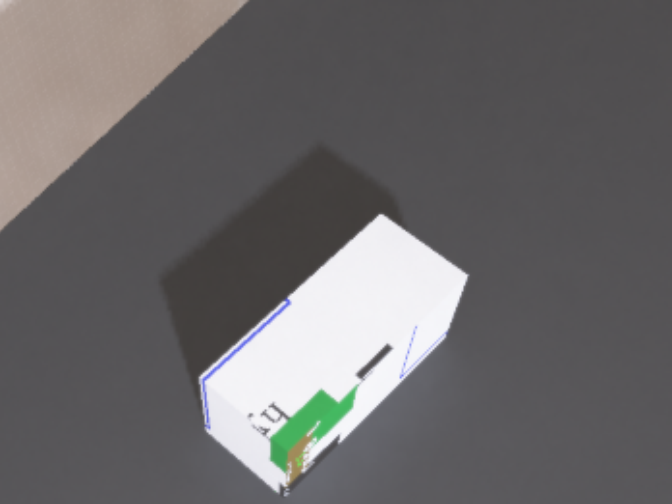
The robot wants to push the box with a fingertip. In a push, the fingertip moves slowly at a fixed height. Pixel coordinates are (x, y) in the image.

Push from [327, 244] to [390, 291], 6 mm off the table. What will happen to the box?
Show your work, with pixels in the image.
In the image, it goes mostly right.
The center of mass is at [332, 355]. Projected to the push's height, it's at [329, 375].
The push's line passes above the center of mass.
Pushing right, above the center of mass, turns it clockwise.
Answer: It slides, and turns clockwise by about 20° (seen from above).
